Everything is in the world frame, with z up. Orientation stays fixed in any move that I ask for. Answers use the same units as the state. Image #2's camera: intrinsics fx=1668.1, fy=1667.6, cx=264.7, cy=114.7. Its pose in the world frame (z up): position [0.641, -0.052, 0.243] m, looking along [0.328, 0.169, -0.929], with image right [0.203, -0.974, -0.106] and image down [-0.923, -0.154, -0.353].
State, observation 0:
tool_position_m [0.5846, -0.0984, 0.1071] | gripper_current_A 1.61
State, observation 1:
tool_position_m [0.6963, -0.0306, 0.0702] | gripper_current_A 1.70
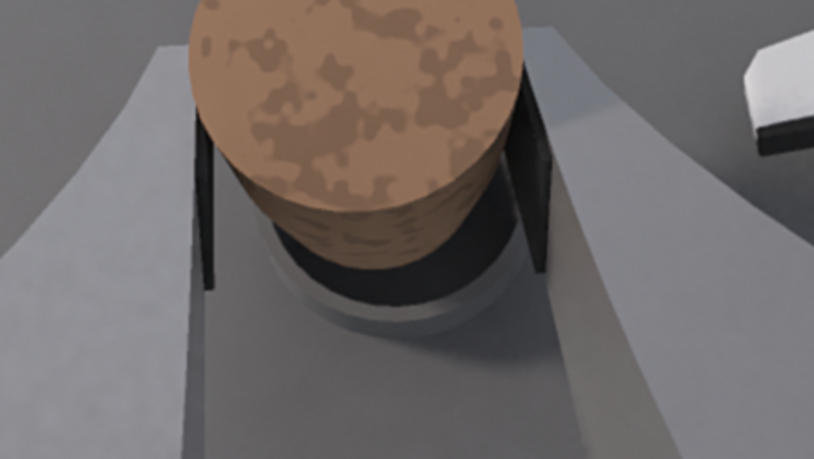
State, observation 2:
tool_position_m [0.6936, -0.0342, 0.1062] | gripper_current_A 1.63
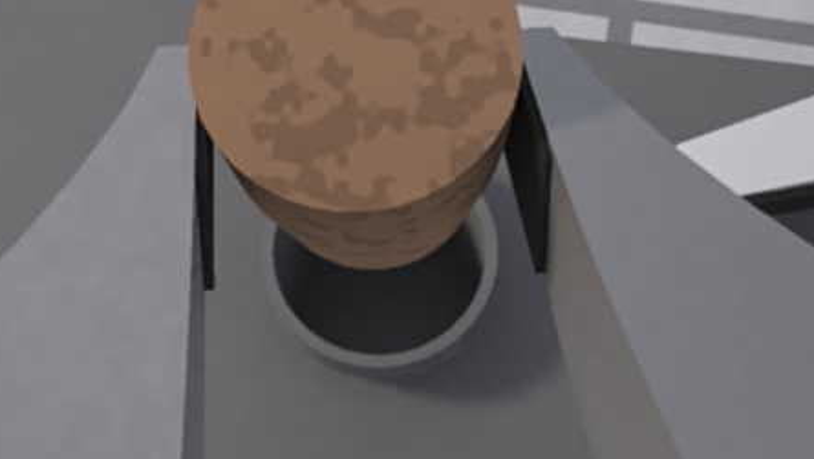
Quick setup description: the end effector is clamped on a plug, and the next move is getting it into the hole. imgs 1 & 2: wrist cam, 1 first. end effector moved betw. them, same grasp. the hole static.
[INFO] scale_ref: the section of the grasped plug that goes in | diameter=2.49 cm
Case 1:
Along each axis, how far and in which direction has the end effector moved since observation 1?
[-0.0027, -0.0036, 0.0360]
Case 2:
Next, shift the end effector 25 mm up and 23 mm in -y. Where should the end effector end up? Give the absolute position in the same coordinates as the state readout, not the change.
[0.6936, -0.0572, 0.1312]
